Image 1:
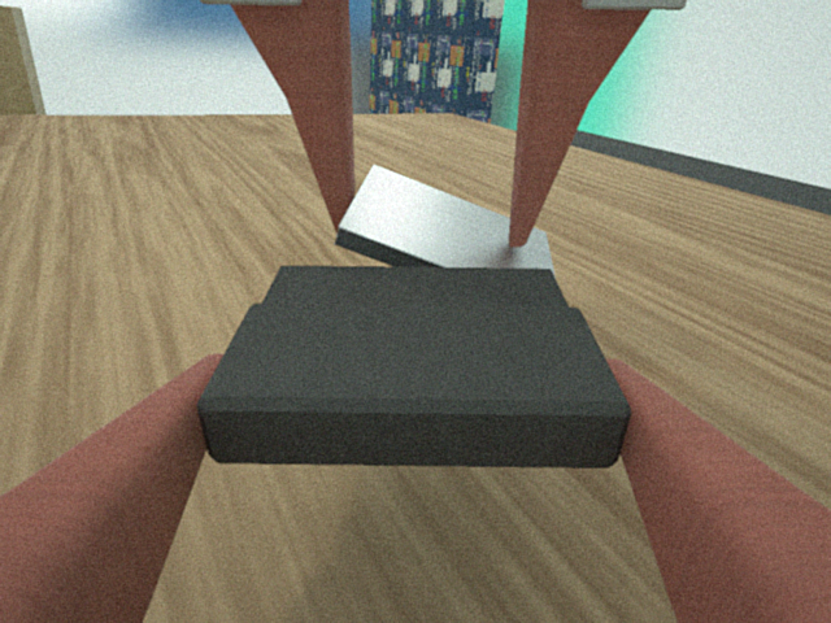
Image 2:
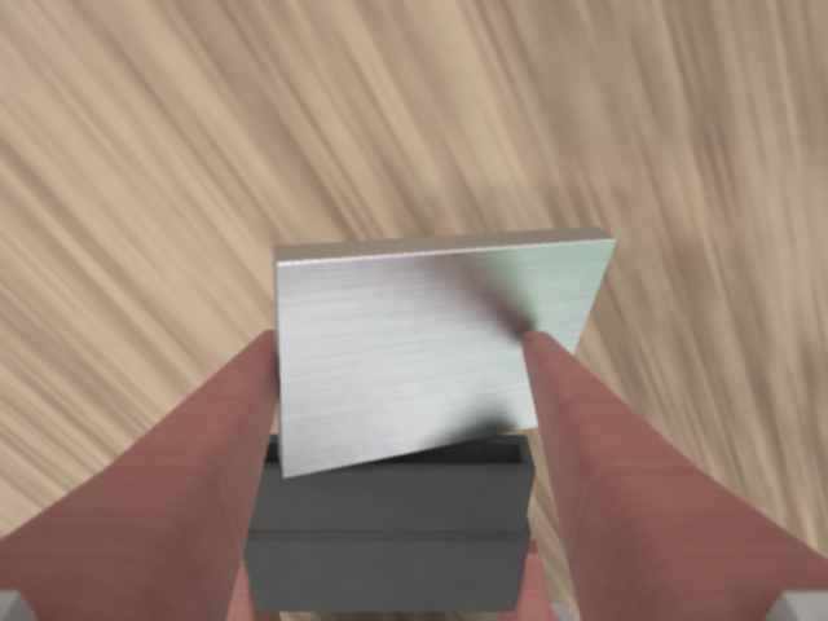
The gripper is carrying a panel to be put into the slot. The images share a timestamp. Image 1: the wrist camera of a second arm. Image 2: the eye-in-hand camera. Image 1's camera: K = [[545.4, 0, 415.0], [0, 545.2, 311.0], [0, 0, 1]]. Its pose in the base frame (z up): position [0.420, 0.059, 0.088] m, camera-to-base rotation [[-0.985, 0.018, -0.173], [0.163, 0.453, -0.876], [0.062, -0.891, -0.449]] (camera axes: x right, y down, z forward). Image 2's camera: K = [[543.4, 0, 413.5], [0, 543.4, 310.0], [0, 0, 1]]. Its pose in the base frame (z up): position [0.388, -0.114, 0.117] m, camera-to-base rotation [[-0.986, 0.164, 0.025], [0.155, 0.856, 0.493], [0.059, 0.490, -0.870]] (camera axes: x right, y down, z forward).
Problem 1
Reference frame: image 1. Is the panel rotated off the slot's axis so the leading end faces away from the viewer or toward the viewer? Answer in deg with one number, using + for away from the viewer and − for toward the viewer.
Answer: +2.1
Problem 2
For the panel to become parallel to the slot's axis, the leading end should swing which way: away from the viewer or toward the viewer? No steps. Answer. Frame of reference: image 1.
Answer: toward
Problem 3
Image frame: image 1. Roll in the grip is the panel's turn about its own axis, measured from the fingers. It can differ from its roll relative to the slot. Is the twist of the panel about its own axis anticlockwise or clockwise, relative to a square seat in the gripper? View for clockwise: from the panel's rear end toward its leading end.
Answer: anticlockwise
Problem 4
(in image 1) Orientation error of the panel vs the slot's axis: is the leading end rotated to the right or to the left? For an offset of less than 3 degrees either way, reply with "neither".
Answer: left
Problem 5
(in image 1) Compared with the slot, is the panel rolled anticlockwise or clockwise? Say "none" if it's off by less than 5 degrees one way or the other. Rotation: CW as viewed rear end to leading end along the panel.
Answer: anticlockwise
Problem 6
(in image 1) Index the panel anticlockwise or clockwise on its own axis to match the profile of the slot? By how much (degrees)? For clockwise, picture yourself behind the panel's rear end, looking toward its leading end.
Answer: clockwise, 19.4 degrees
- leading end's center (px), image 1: (448, 278)
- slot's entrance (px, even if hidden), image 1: (415, 286)
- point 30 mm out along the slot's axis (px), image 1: (416, 231)
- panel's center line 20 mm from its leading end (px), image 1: (453, 238)
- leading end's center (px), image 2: (422, 440)
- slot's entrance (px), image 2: (383, 450)
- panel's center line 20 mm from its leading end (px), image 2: (438, 356)
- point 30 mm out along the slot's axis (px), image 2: (380, 315)
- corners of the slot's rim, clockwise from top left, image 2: (249, 440), (518, 441), (522, 461), (242, 460)
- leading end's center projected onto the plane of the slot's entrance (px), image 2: (421, 452)
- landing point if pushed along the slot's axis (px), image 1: (449, 285)
